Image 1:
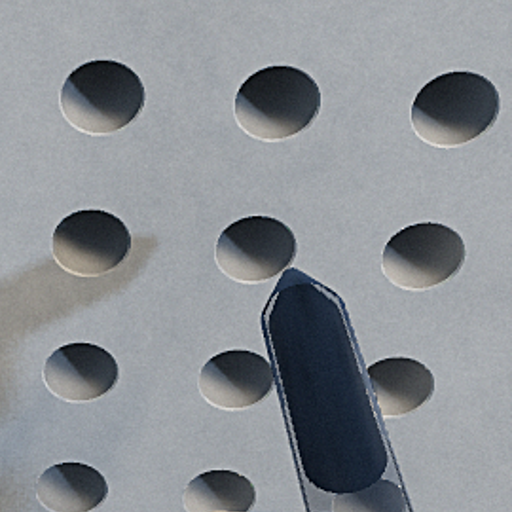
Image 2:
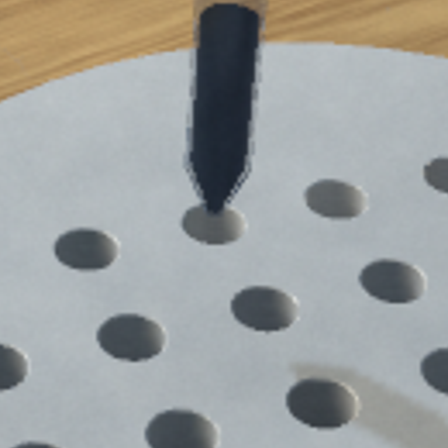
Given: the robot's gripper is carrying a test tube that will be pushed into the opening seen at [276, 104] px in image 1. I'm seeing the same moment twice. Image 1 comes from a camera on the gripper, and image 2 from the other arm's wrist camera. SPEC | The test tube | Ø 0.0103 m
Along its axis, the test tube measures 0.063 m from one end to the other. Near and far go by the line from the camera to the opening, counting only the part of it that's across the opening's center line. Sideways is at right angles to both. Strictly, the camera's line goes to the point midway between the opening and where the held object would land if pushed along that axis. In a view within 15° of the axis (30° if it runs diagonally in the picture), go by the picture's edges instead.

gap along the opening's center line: 22.9 mm
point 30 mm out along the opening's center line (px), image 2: [138, 192]
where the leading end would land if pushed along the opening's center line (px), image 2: [205, 320]
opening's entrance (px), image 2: [132, 336]
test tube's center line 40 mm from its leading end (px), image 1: [353, 490]
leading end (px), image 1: [291, 276]
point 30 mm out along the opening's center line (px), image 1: [314, 218]
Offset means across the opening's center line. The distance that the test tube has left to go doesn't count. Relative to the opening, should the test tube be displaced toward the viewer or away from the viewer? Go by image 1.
Toward the viewer
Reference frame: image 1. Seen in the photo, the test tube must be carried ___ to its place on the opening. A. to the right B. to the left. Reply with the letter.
A
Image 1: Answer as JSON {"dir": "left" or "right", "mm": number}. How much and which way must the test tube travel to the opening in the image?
{"dir": "right", "mm": 4.6}
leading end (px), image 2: [214, 212]
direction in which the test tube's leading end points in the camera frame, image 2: [-0.02, 0.72, 0.69]
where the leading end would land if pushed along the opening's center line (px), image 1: [265, 186]
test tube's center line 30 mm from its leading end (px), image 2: [227, 51]
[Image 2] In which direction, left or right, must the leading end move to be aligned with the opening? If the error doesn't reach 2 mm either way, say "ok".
left
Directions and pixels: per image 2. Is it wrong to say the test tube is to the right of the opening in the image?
No
